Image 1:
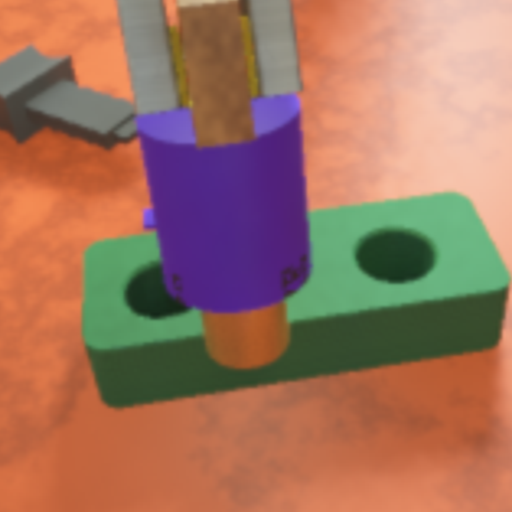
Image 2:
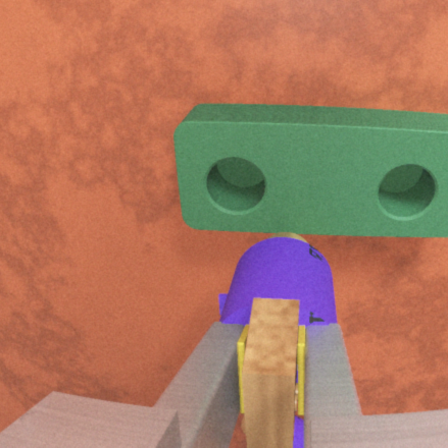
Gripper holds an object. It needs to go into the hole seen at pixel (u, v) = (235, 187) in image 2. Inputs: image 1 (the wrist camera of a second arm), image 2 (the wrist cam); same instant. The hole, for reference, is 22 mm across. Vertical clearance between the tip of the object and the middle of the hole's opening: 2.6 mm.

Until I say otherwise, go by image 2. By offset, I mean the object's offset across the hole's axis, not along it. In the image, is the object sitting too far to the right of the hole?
Yes
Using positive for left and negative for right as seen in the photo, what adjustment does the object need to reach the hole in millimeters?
+23.4 mm
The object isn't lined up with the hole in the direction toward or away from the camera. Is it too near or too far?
Too far
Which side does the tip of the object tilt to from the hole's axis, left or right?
right
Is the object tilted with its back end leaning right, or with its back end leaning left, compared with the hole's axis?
left
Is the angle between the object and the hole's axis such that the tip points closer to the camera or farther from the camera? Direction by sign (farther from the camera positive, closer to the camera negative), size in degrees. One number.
+10
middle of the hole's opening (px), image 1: (164, 287)
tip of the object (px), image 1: (248, 343)
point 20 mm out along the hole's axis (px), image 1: (153, 229)
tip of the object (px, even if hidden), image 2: (285, 254)
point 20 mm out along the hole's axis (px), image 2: (225, 215)
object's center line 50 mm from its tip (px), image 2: (278, 331)
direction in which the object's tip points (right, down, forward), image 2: [0.00, -0.31, 0.95]
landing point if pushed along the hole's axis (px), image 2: (286, 250)
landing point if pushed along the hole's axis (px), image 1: (248, 351)
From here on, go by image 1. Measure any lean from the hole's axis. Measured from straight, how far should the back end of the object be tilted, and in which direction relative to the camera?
10°, toward the camera
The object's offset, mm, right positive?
18.8 mm
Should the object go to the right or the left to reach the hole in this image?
The left
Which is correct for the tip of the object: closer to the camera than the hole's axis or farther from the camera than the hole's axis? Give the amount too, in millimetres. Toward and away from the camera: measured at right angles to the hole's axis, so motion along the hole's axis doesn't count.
closer, 27.9 mm
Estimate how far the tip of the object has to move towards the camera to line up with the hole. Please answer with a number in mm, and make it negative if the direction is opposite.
-27.9
